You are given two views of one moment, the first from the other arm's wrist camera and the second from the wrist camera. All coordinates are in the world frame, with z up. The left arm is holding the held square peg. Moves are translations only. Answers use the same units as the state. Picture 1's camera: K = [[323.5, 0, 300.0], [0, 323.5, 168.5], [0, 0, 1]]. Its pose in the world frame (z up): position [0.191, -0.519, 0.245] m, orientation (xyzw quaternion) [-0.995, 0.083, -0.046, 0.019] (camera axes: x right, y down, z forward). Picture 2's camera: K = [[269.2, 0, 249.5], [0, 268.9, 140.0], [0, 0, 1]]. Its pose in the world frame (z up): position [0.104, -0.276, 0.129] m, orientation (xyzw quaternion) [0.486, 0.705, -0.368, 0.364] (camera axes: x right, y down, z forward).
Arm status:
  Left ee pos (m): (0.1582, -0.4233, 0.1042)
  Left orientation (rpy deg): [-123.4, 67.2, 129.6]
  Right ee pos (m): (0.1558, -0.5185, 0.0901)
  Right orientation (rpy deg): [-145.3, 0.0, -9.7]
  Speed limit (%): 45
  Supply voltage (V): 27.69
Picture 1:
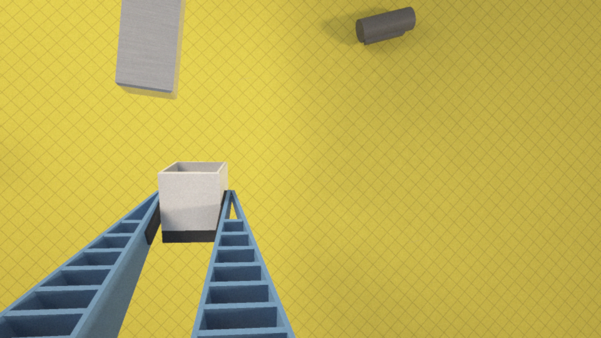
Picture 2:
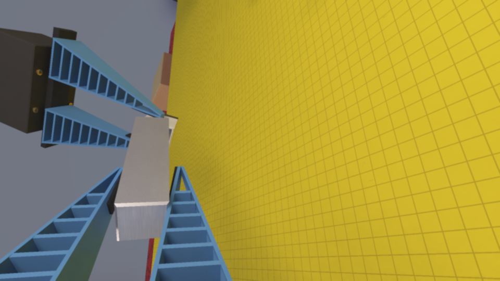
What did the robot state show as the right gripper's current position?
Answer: (0.1558, -0.5185, 0.0901)

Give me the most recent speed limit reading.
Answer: 45%

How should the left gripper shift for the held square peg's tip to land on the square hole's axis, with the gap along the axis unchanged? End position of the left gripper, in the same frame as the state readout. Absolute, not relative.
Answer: (0.1763, -0.4264, 0.1043)
